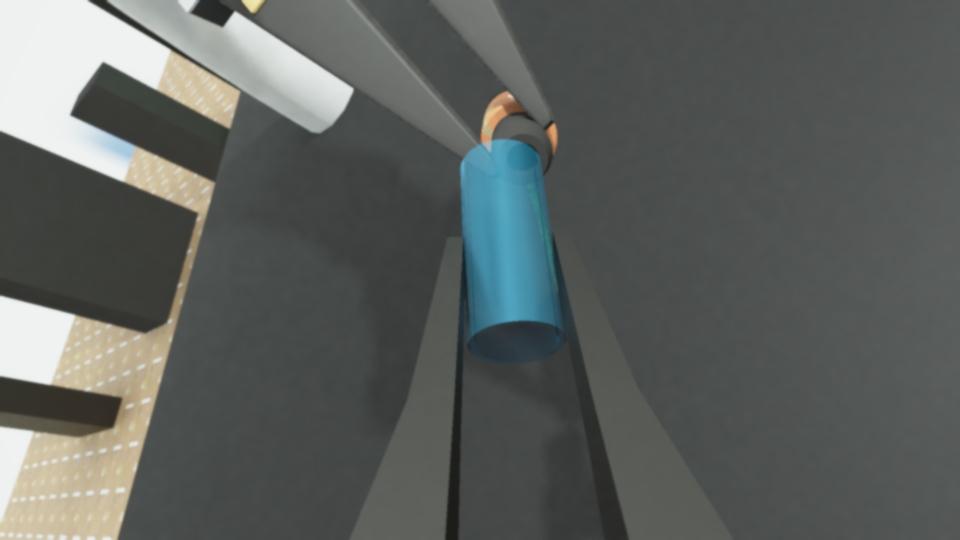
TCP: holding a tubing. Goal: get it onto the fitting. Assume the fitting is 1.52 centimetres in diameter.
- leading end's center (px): (500, 168)
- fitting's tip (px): (522, 159)
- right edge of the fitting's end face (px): (548, 159)
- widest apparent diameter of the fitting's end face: 51 px
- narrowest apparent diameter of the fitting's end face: 49 px
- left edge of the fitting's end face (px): (497, 159)
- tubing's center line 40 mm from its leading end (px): (515, 324)
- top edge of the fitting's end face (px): (523, 133)
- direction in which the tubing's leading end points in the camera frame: [-0.05, -0.84, 0.54]
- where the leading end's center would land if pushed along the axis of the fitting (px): (500, 163)
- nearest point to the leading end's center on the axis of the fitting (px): (523, 164)
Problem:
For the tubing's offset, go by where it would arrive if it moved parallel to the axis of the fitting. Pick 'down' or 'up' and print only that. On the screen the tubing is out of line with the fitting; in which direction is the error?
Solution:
down
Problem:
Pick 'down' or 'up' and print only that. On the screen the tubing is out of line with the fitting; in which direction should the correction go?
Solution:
up
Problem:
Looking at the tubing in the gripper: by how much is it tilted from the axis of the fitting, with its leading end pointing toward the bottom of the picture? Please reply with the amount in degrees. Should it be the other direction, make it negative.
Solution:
-34
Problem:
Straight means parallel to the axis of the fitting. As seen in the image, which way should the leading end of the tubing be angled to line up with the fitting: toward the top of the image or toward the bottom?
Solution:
bottom
